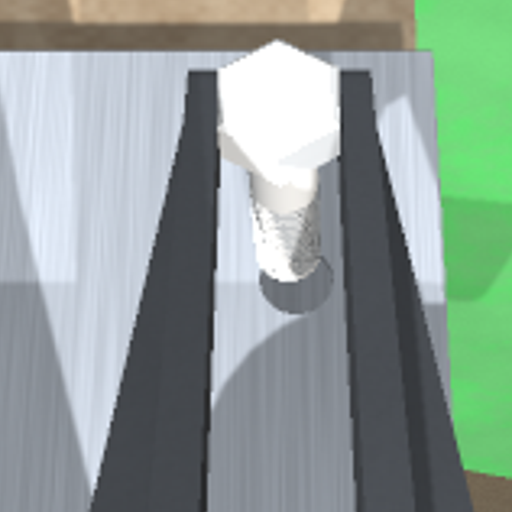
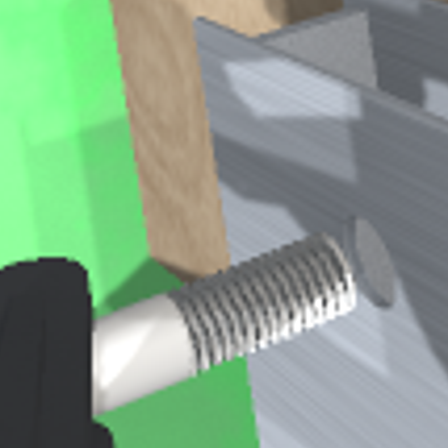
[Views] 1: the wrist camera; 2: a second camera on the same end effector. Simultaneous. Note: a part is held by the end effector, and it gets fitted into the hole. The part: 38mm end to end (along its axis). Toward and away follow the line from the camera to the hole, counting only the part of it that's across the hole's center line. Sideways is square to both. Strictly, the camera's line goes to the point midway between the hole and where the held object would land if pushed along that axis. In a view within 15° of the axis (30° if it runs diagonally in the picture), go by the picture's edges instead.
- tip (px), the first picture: (288, 252)
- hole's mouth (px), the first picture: (296, 279)
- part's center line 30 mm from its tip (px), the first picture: (280, 131)
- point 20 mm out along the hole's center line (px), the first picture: (298, 212)
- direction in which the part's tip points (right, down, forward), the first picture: [0.04, 0.51, 0.86]
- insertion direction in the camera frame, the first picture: [0.00, 0.47, 0.88]
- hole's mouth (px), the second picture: (368, 262)
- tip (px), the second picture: (335, 270)
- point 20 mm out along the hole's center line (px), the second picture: (196, 328)
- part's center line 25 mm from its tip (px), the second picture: (112, 359)
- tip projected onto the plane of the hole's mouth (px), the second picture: (356, 262)
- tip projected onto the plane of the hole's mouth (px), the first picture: (288, 261)
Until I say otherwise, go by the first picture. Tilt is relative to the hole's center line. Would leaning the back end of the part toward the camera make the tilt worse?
No
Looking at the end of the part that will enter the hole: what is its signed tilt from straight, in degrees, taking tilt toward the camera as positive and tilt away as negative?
3°
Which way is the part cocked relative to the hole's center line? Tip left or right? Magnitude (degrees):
right, 2°
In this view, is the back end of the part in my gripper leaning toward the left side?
Yes
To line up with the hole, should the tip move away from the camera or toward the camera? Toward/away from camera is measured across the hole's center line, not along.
toward
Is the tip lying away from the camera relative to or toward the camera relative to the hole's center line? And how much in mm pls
away, 2.4 mm
